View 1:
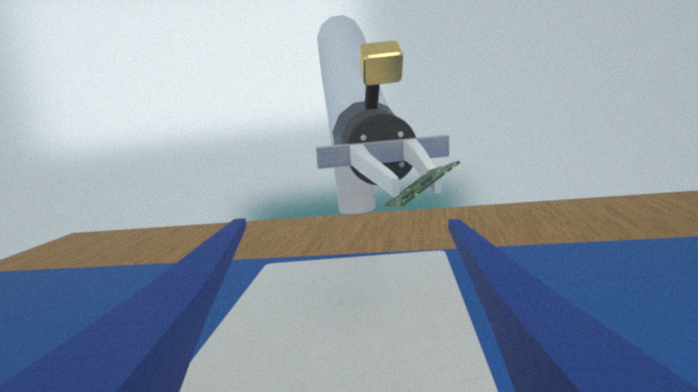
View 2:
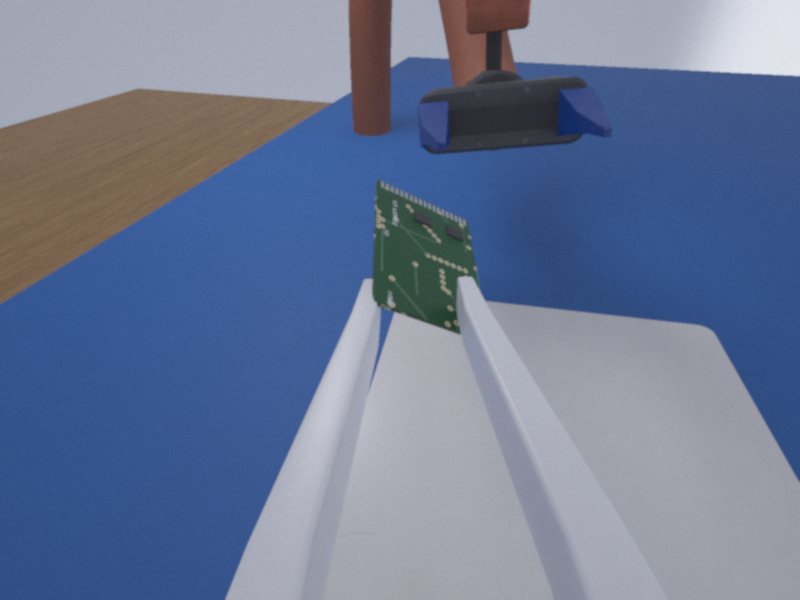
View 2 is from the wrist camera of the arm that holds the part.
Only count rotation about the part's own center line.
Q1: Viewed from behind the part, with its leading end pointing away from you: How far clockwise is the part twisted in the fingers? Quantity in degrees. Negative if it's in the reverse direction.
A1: 31
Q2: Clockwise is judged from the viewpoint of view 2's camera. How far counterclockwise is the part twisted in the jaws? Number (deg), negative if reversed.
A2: -31
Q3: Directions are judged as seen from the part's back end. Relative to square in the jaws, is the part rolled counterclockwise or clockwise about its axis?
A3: Clockwise
